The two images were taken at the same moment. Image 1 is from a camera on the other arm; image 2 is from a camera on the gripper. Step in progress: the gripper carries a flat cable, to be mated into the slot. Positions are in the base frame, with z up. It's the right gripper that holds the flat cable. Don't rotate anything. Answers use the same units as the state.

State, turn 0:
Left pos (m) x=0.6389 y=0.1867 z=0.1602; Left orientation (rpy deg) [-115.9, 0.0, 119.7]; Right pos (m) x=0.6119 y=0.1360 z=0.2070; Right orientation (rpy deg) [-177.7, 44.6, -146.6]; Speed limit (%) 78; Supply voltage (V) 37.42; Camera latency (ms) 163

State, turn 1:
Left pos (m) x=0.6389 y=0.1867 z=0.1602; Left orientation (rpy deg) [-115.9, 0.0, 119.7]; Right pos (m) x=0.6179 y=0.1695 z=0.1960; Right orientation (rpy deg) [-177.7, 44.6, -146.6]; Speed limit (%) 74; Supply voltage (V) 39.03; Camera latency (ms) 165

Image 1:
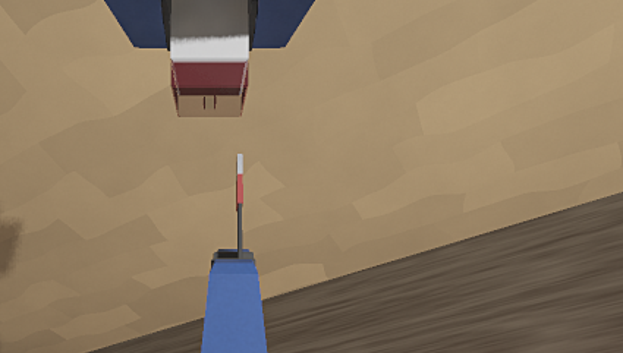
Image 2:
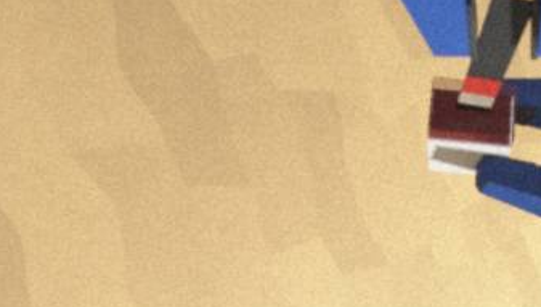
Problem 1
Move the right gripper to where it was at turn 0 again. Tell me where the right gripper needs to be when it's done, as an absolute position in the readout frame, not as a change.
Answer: x=0.6119 y=0.1360 z=0.2070
